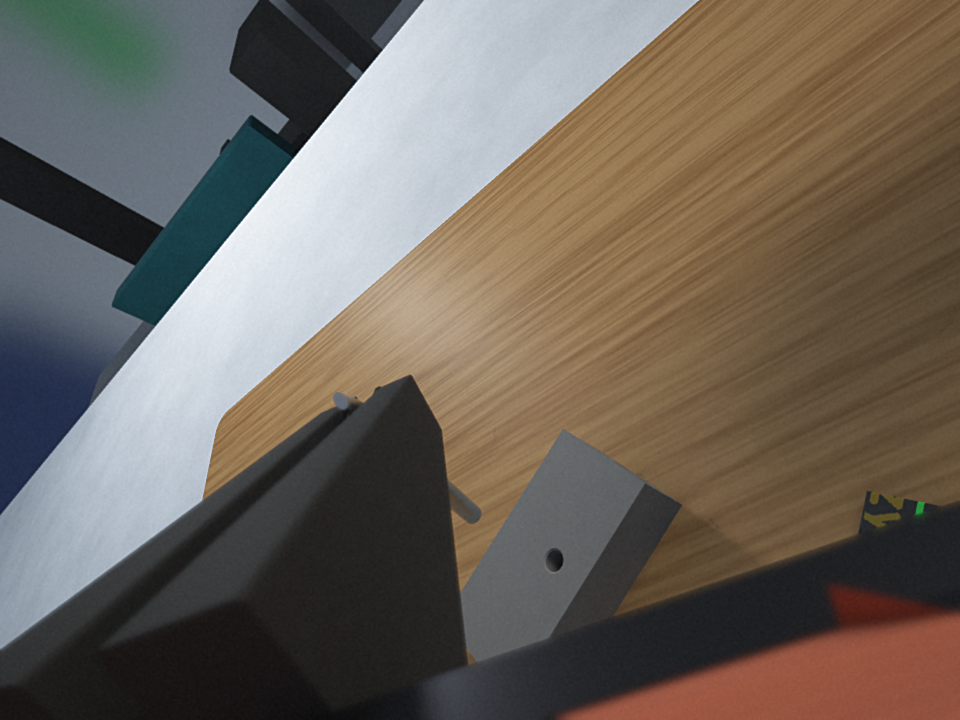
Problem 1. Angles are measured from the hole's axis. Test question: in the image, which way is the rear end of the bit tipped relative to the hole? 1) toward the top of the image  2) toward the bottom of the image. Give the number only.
1

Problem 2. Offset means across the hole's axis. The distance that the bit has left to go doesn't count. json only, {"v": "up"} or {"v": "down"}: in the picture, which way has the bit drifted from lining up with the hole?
{"v": "up"}

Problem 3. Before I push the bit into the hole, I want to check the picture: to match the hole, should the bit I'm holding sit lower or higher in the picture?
lower

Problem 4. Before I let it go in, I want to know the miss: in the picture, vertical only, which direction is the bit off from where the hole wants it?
Up

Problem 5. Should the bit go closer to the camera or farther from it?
Closer

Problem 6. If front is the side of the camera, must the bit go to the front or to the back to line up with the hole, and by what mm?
To the front, 2.7 mm.

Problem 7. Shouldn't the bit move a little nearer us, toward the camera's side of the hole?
Yes

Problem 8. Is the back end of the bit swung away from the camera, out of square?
No

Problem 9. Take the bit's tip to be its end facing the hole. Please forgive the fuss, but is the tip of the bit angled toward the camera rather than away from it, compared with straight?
No

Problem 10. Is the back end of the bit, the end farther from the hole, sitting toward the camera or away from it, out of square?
Toward the camera
